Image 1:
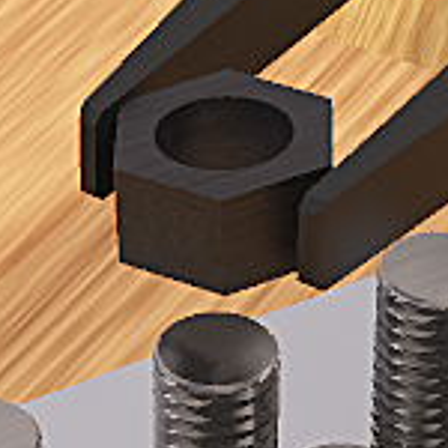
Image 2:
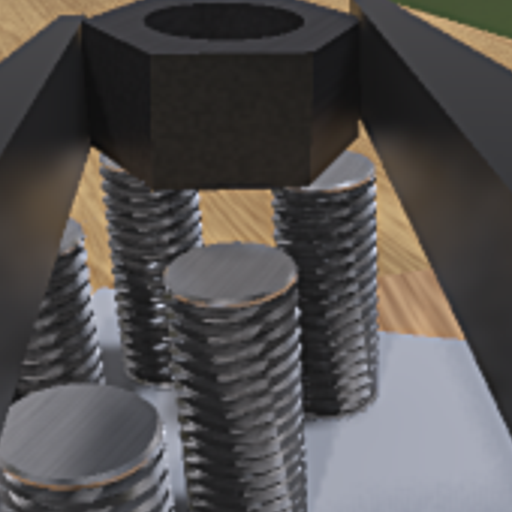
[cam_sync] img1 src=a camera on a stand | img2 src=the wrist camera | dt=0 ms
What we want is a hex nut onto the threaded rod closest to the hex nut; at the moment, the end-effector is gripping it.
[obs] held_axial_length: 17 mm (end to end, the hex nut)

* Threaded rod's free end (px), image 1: (216, 348)
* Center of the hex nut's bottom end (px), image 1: (228, 227)
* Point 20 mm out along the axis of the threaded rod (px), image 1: (217, 245)
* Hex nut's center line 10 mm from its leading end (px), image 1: (226, 172)
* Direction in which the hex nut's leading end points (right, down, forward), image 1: [0.02, 0.84, 0.54]
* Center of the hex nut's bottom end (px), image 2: (223, 142)
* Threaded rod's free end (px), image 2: (229, 268)
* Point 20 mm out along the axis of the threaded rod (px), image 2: (220, 140)
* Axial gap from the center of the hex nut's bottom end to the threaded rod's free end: 20.9 mm
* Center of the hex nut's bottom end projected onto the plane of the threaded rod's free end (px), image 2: (233, 279)
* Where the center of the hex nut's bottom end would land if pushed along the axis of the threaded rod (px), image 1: (227, 335)
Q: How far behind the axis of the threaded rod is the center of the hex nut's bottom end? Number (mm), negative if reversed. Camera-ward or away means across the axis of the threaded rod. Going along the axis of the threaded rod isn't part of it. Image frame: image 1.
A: 3.1
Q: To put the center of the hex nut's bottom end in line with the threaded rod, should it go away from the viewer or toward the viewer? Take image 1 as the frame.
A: Toward
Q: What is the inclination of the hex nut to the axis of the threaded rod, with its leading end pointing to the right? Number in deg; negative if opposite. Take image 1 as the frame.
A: 3
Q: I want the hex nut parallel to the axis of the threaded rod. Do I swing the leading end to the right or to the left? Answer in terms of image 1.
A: Left
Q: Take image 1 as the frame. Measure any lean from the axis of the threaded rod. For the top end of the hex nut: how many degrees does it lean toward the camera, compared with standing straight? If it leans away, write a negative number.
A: -3°
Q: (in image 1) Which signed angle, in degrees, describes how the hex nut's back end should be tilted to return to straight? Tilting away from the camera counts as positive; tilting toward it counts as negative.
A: -3°
